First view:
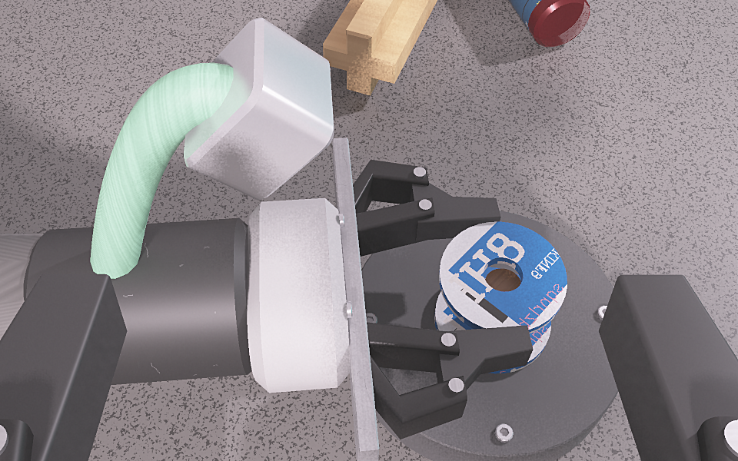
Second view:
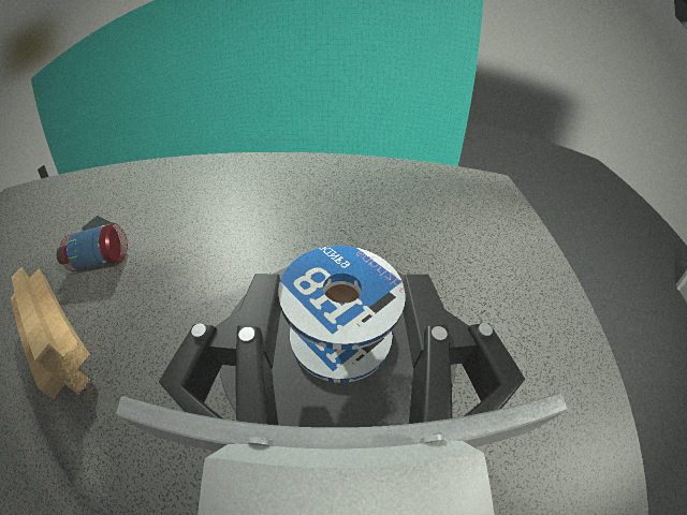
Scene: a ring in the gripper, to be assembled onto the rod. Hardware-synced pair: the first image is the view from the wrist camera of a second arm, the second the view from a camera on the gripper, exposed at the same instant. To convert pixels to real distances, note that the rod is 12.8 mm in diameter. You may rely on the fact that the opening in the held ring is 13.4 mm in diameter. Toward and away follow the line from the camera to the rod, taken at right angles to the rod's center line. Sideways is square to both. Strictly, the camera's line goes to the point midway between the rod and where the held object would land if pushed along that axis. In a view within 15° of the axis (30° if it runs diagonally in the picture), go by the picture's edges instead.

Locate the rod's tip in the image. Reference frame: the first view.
(503, 283)
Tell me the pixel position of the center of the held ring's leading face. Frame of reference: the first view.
(501, 280)
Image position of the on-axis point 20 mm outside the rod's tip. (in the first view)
(513, 251)
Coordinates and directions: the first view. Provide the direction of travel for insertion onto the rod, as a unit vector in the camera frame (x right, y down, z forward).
[-0.02, 0.58, 0.81]
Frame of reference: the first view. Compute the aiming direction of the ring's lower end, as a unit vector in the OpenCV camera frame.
[0.00, 0.55, 0.84]
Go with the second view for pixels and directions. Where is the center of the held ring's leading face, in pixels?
(341, 295)
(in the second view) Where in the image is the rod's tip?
(341, 297)
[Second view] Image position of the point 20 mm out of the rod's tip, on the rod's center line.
(342, 255)
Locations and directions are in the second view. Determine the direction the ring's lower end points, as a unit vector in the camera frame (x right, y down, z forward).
[-0.06, 0.73, 0.68]
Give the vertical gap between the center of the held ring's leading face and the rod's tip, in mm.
2
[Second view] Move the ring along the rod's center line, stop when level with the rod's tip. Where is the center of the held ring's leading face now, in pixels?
(341, 299)
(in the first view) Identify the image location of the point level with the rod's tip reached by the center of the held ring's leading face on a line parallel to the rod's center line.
(500, 284)
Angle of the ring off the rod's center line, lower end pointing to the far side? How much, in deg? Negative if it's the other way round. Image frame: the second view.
1
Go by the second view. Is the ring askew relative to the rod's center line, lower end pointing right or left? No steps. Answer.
left
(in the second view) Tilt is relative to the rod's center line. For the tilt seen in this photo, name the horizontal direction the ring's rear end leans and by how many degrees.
Right, 3°
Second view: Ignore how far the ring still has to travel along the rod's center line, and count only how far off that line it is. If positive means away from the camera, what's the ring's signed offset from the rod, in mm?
-1 mm
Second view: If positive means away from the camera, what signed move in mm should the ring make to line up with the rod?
+1 mm
